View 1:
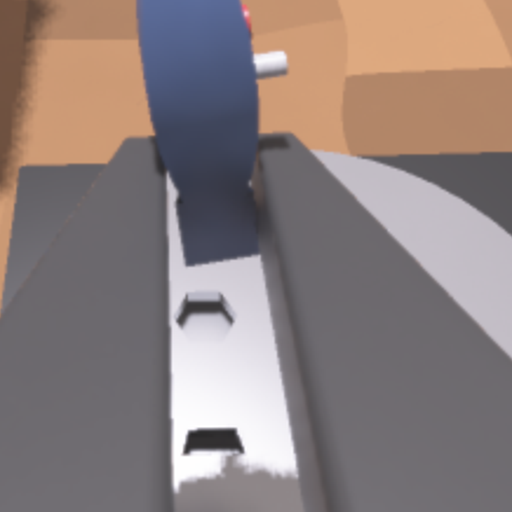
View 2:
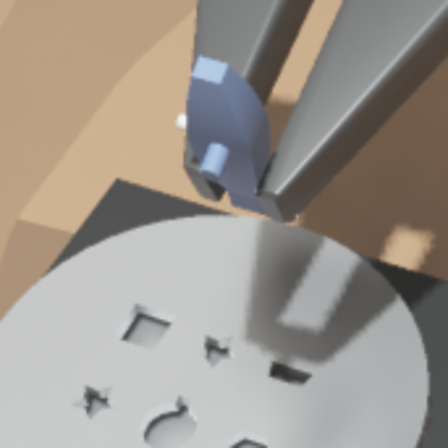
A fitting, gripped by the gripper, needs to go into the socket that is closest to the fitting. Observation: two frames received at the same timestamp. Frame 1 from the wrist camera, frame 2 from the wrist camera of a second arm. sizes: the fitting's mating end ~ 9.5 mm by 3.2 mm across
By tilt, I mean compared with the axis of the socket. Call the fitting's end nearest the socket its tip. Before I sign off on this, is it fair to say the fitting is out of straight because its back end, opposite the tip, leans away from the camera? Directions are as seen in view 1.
Yes
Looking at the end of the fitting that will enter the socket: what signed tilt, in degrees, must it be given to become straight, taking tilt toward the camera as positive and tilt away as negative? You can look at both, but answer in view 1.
-13°
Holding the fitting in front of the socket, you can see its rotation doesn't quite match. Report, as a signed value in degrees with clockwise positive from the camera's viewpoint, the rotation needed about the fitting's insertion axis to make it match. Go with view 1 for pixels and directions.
+5 degrees
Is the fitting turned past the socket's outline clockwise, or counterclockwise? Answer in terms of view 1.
counterclockwise
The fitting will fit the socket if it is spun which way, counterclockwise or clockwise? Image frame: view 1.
clockwise
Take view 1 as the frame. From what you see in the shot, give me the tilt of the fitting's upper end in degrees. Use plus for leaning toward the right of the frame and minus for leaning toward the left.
-8°
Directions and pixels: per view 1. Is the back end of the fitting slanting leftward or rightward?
It slants leftward.
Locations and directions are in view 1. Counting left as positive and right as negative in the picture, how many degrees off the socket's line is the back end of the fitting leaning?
8°
